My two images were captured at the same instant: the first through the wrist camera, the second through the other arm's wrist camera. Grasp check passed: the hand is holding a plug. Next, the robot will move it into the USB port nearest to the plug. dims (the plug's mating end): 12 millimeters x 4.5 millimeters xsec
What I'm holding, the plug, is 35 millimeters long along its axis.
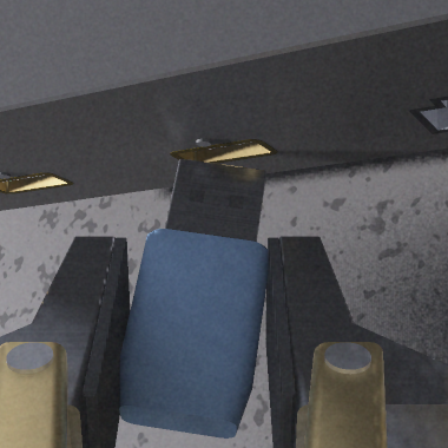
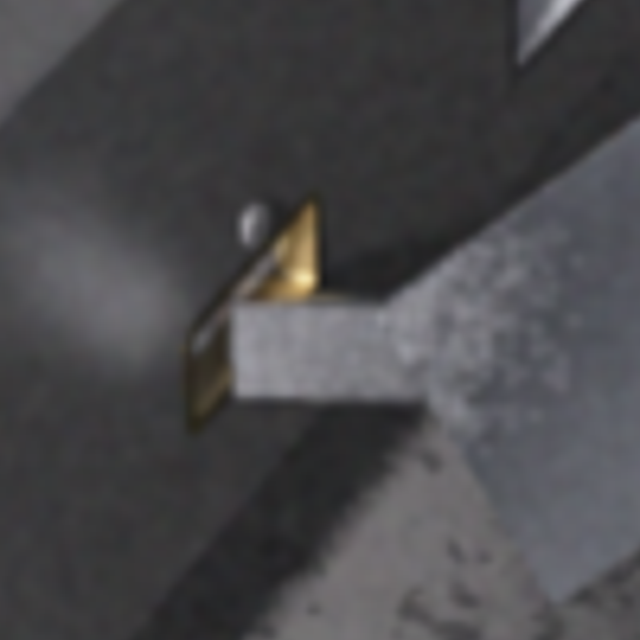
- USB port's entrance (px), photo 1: (223, 153)
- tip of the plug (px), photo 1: (222, 172)
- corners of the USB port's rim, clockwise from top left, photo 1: (175, 153), (254, 141), (271, 152), (194, 164)
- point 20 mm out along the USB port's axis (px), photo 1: (218, 297)
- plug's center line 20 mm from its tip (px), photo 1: (199, 303)
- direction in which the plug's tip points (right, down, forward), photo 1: [0.15, -0.82, 0.55]
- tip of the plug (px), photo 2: (295, 343)
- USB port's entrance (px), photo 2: (254, 311)
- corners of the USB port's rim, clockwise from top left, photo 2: (312, 203), (314, 283), (195, 421), (191, 340)
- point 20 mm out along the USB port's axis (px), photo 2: (627, 423)
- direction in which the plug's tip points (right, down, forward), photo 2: [-0.84, 0.04, 0.53]
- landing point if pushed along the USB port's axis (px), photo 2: (250, 329)
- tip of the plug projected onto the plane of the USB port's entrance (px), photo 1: (223, 155)

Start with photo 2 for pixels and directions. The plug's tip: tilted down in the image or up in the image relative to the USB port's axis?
down

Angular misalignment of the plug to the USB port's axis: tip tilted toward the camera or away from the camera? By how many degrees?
10 deg away

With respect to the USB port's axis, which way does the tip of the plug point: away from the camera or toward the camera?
away

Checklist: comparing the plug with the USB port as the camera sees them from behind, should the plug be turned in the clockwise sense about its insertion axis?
No

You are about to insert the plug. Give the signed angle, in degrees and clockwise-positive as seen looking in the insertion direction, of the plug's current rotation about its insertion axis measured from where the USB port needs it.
+30°
